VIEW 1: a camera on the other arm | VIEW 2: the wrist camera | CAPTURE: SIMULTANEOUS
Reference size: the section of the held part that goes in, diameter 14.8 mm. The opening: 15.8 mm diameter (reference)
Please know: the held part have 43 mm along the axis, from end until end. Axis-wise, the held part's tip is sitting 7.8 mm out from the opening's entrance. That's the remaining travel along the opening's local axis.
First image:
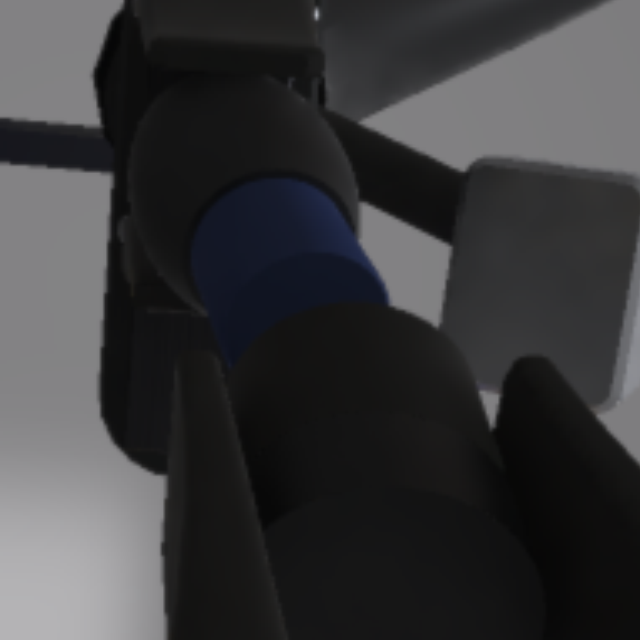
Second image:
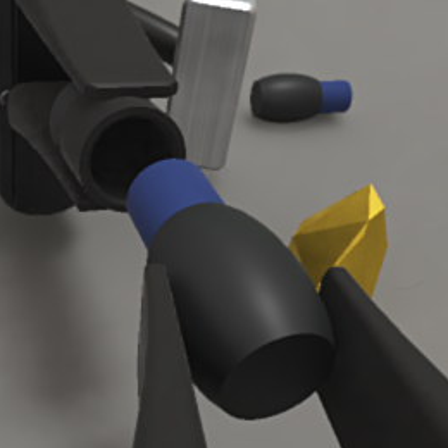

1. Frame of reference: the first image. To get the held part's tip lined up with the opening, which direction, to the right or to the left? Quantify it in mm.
2.4 mm right
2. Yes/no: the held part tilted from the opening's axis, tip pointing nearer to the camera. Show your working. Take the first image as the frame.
Tip at [307, 328]
30 mm back along its center line: [237, 187]
If it were straight, that would be at [290, 190]
The difference has a component of 12.7 px nearer to the camera
At about 9.0 px/mm, that's 12.7 / 9.0 = 1.4 mm
Its rear end leans asin(1.4 / 30) = 3° that way, so its tip points further from the camera
Answer: no
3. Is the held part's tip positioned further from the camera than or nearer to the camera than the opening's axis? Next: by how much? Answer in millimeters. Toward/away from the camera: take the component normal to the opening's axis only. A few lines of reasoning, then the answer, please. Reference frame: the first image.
The first image: tip at [307, 328], opening at [349, 416]
The second image: tip at [165, 193], opening at [133, 161]
Let g be the gap along the axis, d the offset away from the first image's camera, and s the offset to the right in the first image
s ≈ -2.4 mm
In the first image it looks 7.7 mm out along the axis: 0.53 g - 0.85 d - 0.02 s = 7.7
In the second image it looks 0.4 mm across the axis (right is positive): -0.57 d + 0.82 s = 0.4
Solving: g = 7.8 mm, d = -4.2 mm
Answer: 4.2 mm nearer
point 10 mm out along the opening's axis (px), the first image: [339, 354]
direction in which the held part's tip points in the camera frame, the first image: [0.12, 0.45, -0.88]
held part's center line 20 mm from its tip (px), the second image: [209, 265]
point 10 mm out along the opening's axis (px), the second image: [152, 182]
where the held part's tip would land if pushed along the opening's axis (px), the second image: [150, 176]
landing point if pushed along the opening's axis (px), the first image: [312, 375]
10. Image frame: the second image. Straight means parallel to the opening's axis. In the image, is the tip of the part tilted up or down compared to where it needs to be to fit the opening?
up
